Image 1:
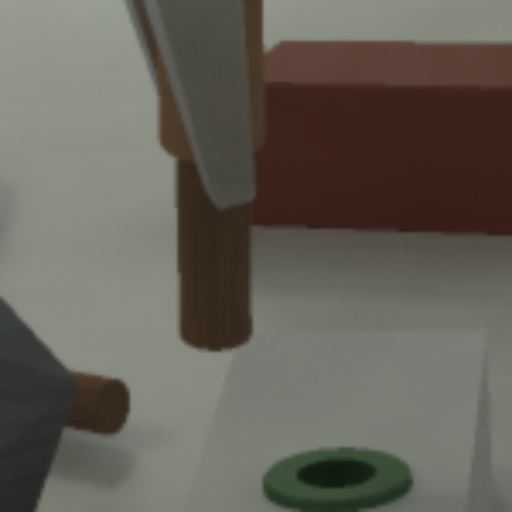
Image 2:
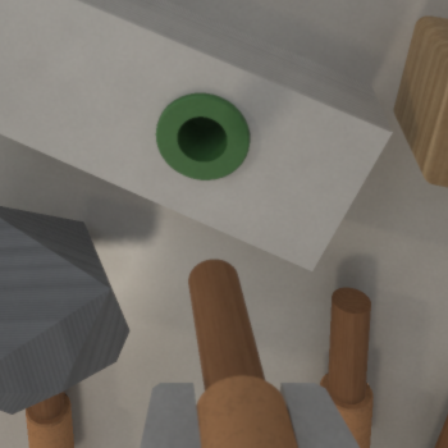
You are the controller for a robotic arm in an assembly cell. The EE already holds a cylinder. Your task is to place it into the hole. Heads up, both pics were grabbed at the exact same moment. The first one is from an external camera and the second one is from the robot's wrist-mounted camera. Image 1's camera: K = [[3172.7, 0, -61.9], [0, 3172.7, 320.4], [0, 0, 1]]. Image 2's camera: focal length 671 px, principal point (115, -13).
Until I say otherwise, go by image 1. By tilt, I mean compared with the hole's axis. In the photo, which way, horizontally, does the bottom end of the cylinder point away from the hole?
Left

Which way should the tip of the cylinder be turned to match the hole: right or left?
Right

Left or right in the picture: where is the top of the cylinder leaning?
Right

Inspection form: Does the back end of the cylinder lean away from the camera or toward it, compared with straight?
The back end leans 10° toward the camera.

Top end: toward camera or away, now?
toward

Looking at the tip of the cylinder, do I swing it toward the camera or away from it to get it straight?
Toward

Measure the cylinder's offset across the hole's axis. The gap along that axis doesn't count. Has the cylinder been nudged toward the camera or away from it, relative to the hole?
Toward it

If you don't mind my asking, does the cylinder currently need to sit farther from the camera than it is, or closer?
farther

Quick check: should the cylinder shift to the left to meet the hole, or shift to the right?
It should shift to the right.
